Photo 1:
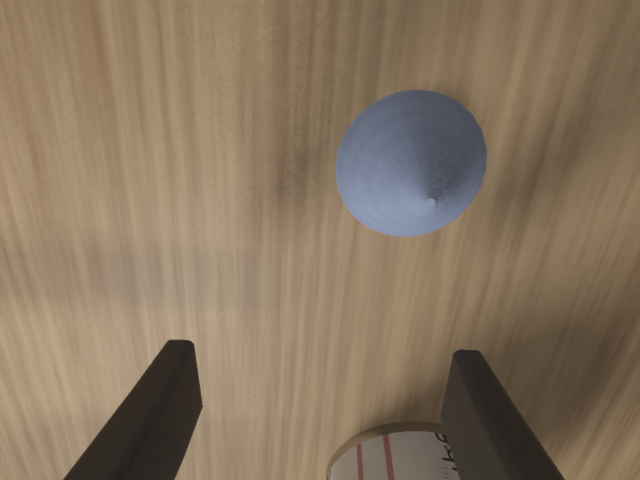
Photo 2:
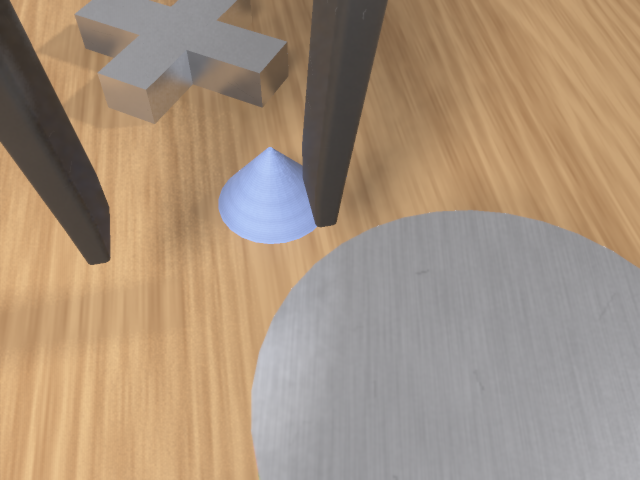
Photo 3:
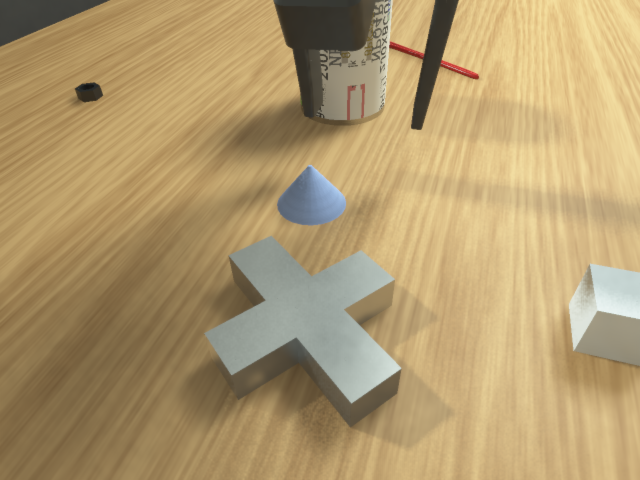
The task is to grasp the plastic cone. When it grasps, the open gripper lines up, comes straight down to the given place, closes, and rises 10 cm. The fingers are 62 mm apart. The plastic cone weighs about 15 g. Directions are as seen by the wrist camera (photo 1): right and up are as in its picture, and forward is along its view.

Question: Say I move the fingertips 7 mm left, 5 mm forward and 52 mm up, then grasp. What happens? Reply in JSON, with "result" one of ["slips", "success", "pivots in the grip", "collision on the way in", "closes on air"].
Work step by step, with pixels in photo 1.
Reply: Open fingertips: (176, 175) and (411, 181)
Their height above the table: 18 mm
Way in: a finger hits the plastic cone at (426, 205).
Answer: {"result": "collision on the way in"}
